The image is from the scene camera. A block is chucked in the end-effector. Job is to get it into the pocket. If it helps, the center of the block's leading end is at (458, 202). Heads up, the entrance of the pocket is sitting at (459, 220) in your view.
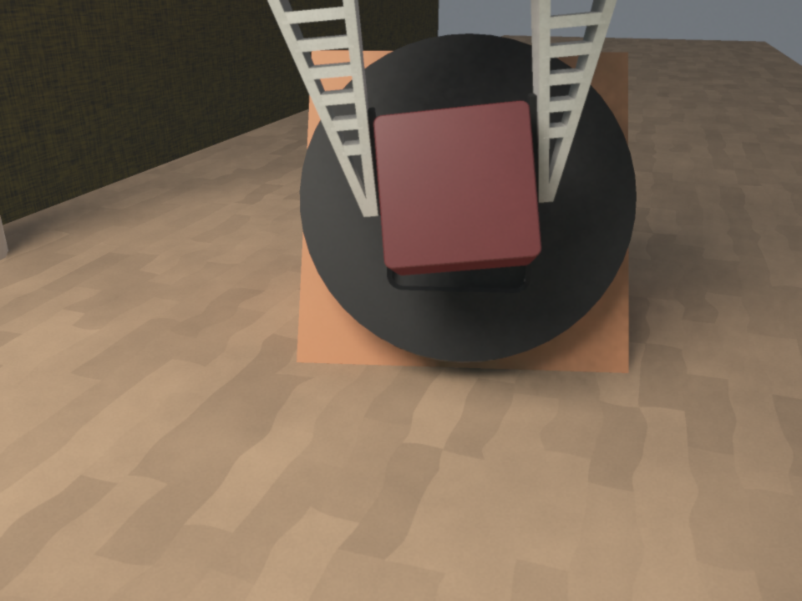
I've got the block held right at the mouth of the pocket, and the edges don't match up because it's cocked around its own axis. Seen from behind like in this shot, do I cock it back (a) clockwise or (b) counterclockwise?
a

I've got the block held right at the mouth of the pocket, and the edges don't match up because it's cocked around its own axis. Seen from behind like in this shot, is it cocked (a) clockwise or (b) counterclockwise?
b

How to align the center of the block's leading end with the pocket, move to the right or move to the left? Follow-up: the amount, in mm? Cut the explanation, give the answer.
Right, 1 mm

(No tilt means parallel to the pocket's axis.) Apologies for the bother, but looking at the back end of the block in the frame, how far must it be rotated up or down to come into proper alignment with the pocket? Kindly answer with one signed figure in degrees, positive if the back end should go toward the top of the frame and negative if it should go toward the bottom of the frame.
+4°

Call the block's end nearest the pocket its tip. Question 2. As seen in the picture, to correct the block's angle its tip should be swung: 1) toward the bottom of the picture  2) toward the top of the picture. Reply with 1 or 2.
1

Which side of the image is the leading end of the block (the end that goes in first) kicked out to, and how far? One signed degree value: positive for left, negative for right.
-2°

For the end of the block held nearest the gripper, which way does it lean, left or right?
left
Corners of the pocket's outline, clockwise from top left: (395, 154), (527, 156), (526, 288), (391, 284)
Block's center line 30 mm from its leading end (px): (456, 186)
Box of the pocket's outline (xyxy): [391, 154, 527, 288]
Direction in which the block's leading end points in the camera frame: [0.10, 0.03, 0.99]
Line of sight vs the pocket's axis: 13°

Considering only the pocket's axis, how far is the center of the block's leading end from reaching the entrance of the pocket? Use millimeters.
Unclear when looking along the axis: probably 2 to 31 mm. A look from the side would help.
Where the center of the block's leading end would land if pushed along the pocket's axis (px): (456, 219)
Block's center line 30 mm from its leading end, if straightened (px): (460, 179)
